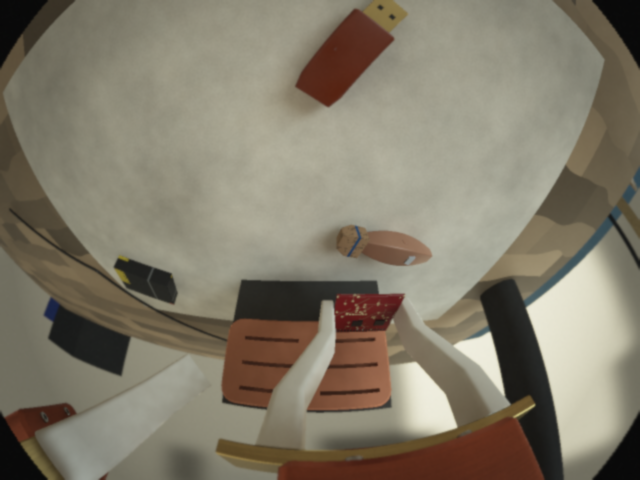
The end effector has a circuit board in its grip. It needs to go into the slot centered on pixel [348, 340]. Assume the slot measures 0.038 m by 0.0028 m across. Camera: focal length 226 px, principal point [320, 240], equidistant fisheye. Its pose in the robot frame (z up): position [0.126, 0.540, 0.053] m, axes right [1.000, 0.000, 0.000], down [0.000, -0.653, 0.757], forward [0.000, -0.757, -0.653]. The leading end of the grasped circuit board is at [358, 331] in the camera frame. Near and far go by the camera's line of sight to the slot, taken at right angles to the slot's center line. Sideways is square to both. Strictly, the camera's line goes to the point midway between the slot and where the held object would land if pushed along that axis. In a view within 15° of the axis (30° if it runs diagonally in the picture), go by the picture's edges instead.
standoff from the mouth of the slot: 10.3 mm
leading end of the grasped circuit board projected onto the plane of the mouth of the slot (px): [356, 335]
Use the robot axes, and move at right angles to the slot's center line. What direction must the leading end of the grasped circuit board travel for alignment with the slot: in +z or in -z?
+z
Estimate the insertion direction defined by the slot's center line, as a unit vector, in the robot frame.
[0.00, -1.00, 0.00]
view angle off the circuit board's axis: 29°
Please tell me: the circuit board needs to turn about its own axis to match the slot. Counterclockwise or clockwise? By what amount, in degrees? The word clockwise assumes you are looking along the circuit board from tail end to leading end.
0°
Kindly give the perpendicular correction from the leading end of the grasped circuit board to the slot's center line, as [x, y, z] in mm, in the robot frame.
[-6.0, 0.0, 3.5]
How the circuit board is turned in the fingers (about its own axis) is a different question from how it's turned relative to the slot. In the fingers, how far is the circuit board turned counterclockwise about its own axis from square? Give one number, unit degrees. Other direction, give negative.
0
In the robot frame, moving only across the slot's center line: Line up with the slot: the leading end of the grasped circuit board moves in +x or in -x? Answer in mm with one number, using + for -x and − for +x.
6.0
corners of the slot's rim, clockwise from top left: [320, 339], [375, 337], [375, 341], [320, 343]
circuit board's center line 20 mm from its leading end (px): [365, 315]
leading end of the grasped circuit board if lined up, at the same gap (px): [349, 336]
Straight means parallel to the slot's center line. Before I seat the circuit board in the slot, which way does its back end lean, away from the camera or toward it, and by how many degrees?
Away from the camera, by 10 degrees.
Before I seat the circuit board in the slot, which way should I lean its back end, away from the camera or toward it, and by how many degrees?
Toward the camera, by 10 degrees.
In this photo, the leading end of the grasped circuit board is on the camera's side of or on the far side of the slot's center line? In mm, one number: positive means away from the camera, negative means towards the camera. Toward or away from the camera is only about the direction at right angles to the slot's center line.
5.8
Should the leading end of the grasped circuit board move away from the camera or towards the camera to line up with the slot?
towards
